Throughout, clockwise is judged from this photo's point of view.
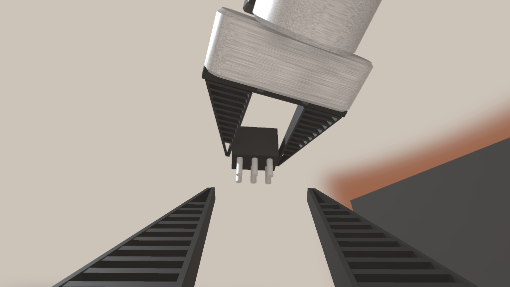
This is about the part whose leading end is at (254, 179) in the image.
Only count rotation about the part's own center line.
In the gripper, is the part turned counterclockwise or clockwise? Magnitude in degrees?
16° counterclockwise
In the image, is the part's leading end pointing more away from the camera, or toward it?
Toward
